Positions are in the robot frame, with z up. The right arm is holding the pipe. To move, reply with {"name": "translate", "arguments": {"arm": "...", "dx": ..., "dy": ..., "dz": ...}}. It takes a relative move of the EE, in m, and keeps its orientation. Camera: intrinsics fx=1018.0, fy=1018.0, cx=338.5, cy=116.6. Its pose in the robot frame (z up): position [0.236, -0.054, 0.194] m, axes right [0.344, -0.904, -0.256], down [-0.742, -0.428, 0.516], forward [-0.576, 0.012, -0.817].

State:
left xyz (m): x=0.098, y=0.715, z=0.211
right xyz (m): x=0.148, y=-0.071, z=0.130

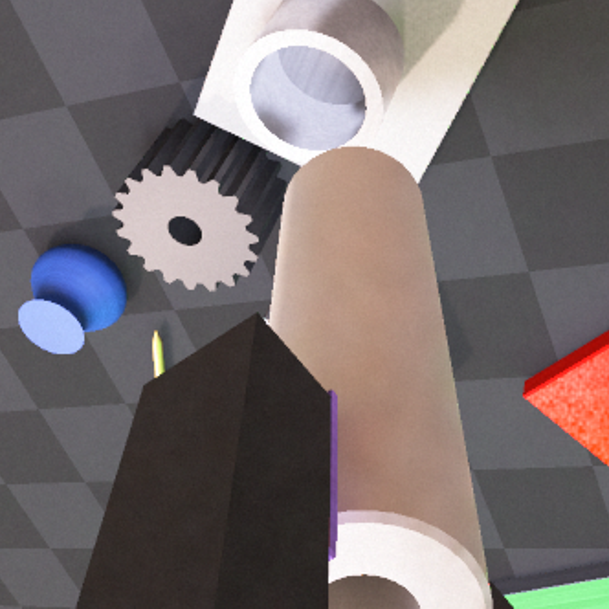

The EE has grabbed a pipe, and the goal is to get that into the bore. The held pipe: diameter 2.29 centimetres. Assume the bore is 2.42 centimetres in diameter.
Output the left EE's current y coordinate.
0.715 m
